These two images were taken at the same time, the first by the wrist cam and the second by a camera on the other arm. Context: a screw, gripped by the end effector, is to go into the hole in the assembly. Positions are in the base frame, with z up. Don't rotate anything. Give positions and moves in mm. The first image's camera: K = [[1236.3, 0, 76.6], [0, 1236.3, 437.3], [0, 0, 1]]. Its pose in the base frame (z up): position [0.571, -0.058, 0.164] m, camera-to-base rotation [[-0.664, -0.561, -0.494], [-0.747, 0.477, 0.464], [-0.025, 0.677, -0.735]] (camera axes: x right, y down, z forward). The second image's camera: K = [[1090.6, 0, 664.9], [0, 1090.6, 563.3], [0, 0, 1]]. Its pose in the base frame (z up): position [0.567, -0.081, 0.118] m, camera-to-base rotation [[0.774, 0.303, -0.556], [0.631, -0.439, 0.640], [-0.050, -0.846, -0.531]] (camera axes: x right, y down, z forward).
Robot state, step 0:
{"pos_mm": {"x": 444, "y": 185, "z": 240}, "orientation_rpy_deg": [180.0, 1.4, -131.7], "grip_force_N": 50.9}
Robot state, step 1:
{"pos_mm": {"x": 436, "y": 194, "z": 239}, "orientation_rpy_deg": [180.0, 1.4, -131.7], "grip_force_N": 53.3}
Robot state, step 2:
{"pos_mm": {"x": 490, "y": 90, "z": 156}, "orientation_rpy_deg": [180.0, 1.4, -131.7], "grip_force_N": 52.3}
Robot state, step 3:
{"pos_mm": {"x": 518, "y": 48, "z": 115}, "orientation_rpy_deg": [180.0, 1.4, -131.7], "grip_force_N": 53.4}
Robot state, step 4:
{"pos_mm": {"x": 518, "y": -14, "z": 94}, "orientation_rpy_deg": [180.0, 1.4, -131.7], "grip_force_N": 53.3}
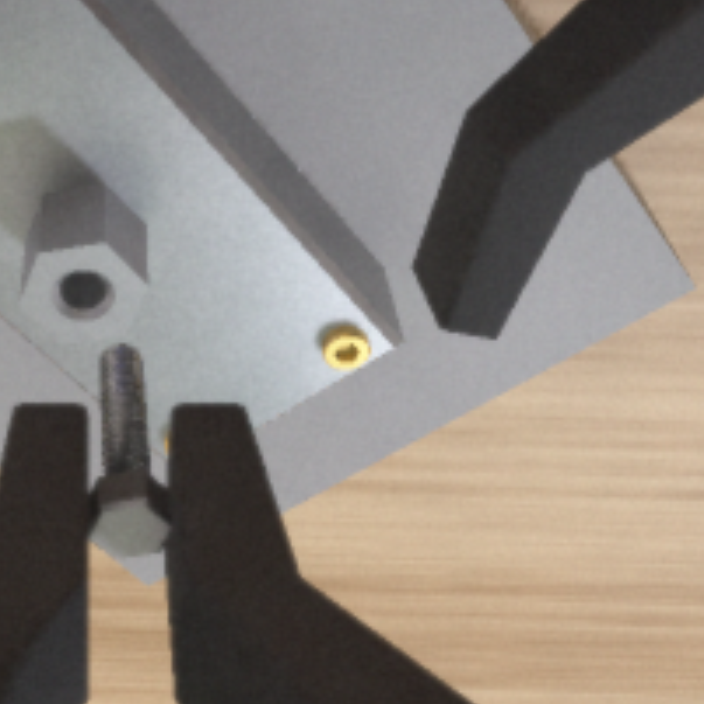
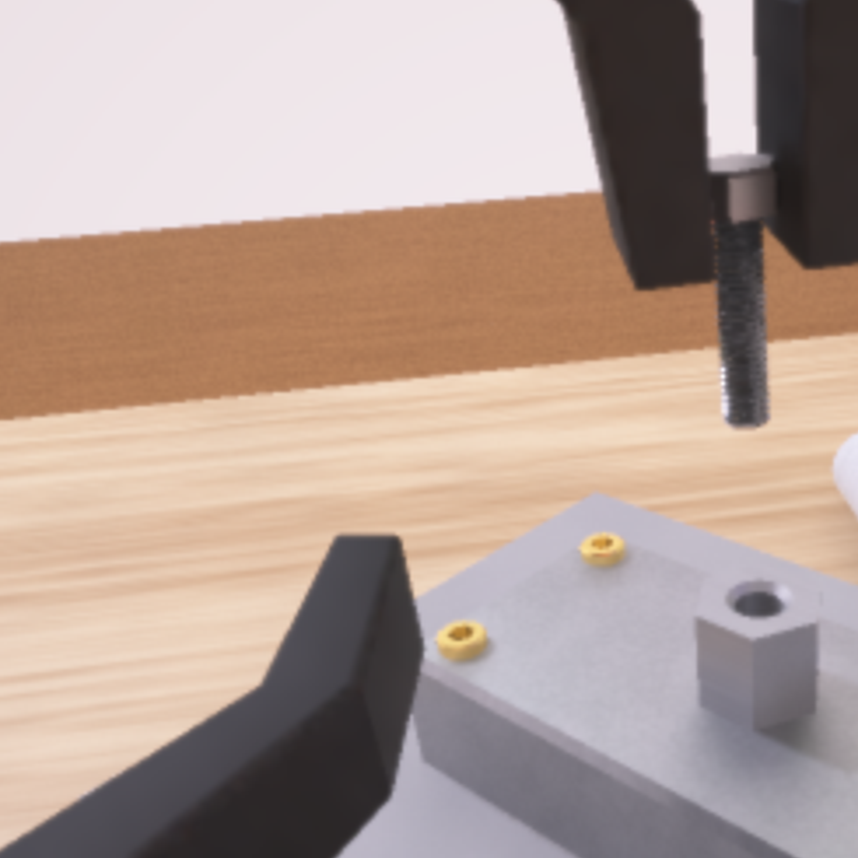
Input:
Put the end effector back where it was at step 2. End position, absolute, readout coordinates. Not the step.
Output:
{"x": 490, "y": 90, "z": 156}
